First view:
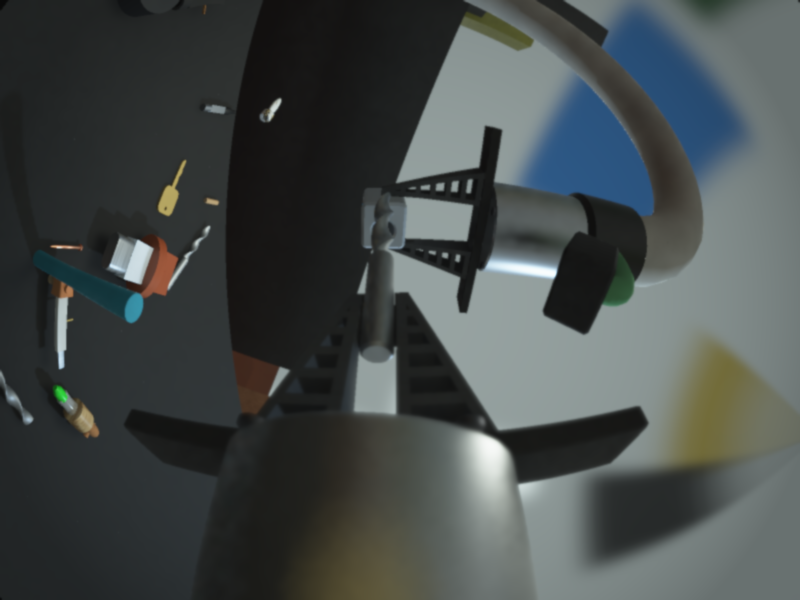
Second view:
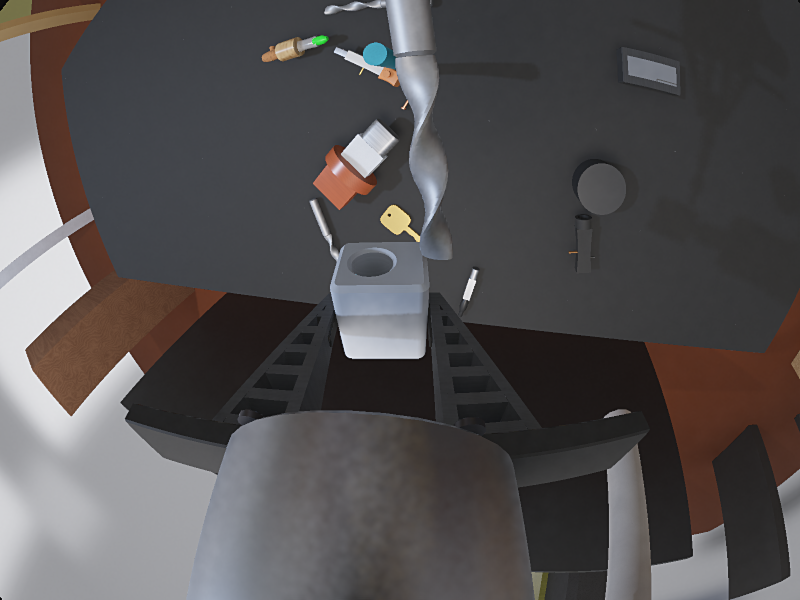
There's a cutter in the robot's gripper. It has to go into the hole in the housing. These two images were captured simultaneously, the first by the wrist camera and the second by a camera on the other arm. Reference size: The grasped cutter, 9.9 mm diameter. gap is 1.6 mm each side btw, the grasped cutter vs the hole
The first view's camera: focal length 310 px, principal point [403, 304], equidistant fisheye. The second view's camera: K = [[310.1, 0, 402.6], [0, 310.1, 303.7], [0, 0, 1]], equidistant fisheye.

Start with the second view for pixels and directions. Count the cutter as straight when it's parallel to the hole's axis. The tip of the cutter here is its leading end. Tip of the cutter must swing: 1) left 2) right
1

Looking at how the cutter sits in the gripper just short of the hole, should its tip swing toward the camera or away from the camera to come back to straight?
Its tip should swing 2° away from the camera.

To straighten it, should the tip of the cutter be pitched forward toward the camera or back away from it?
The tip should be pitched back away from the camera.

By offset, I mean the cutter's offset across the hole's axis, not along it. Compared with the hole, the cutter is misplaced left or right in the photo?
Right

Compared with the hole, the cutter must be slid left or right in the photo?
Left

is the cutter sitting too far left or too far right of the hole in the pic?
too far right
